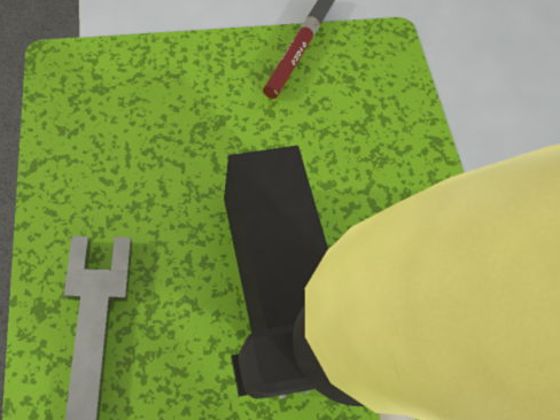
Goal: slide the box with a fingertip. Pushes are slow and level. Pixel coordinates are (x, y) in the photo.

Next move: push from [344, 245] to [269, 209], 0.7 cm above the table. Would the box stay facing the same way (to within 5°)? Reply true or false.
false
